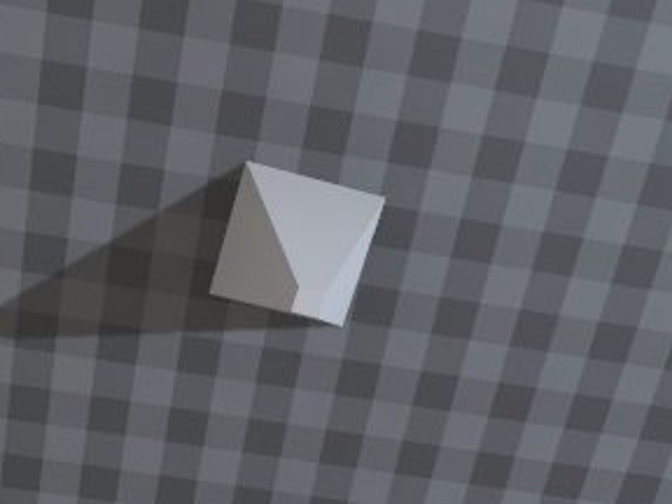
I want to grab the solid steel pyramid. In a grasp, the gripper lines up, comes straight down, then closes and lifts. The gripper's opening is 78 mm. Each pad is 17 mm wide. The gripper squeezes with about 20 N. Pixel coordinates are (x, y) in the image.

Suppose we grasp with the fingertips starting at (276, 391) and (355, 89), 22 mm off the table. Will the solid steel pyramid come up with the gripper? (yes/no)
yes
